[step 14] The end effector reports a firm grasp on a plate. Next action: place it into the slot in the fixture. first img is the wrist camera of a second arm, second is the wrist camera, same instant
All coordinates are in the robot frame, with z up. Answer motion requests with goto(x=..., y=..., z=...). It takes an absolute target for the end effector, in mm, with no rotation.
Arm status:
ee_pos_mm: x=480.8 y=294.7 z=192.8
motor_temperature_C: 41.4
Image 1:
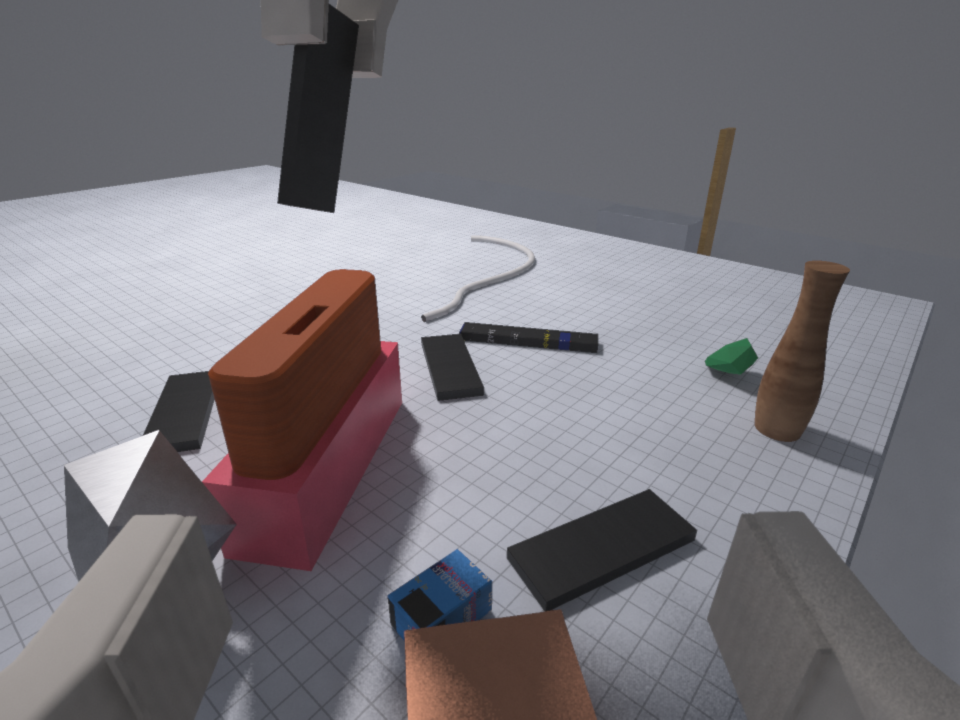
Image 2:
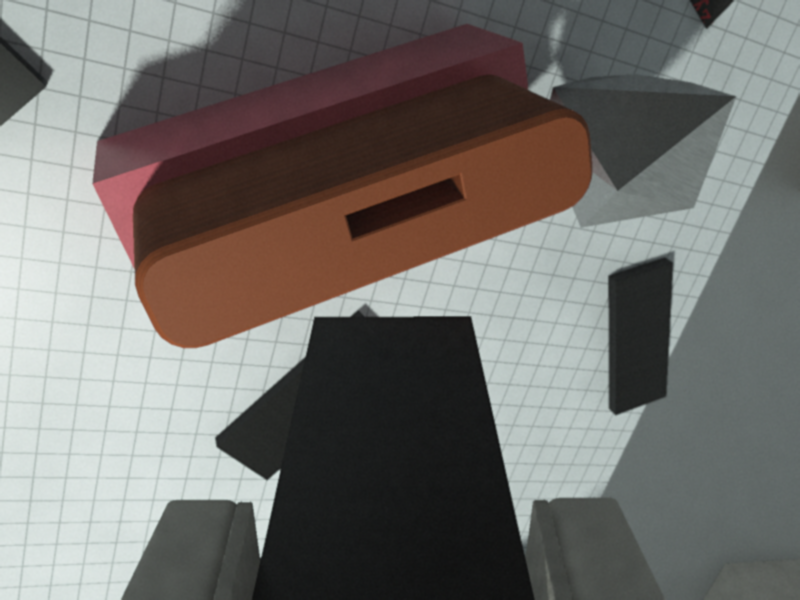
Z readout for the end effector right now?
192.8 mm

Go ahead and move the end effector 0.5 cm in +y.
goto(x=480.8, y=299.7, z=192.8)

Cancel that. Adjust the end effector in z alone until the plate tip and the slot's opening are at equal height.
goto(x=480.8, y=294.7, z=150.4)
